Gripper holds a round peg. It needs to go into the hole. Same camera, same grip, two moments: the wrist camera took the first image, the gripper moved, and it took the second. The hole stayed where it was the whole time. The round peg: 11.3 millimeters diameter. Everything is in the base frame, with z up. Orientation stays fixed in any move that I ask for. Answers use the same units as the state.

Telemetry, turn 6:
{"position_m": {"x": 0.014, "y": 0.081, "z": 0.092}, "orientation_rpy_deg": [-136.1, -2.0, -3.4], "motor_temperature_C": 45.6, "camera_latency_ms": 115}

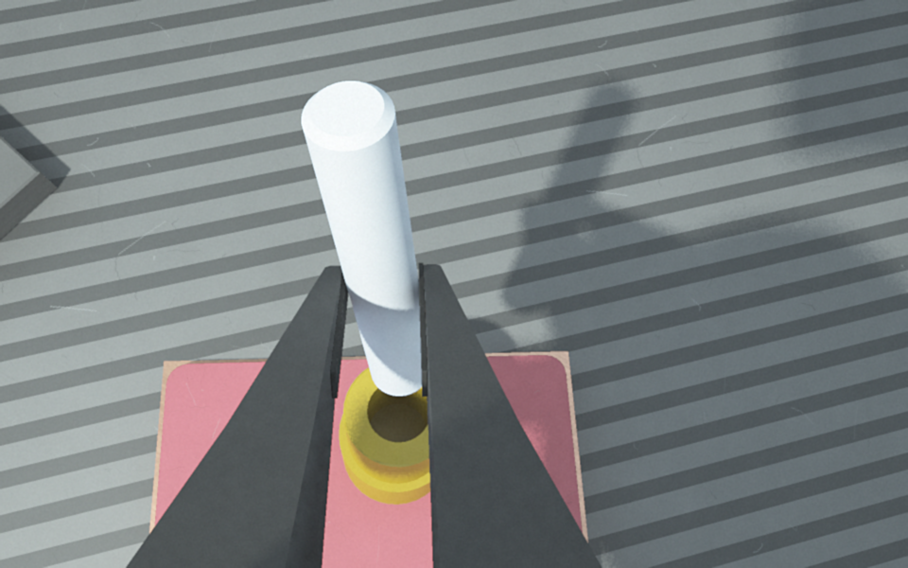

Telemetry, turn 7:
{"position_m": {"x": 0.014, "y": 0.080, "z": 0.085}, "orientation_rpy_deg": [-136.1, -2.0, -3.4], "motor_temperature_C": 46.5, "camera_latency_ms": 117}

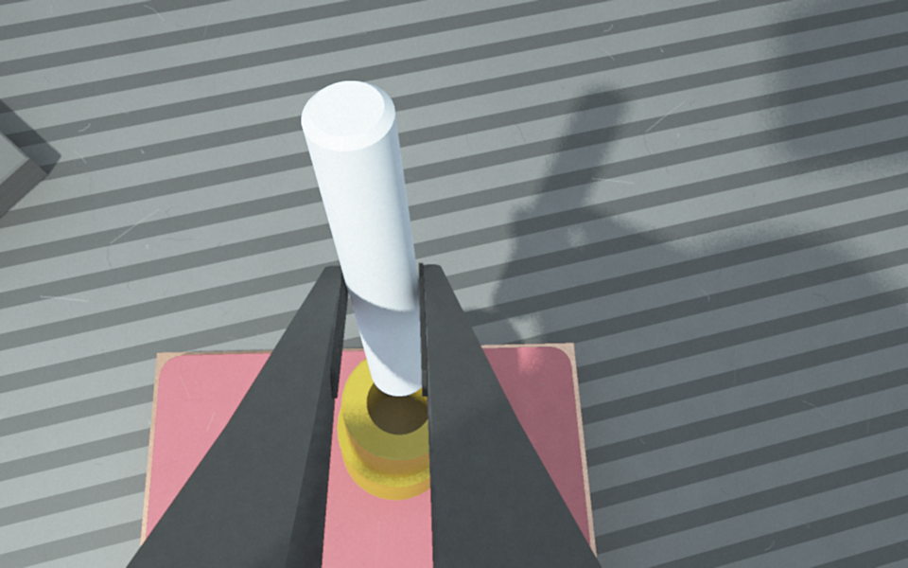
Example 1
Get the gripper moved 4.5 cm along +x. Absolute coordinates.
{"x": 0.059, "y": 0.080, "z": 0.085}
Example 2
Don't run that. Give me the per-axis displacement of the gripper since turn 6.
{"x": 0.000, "y": -0.001, "z": -0.007}
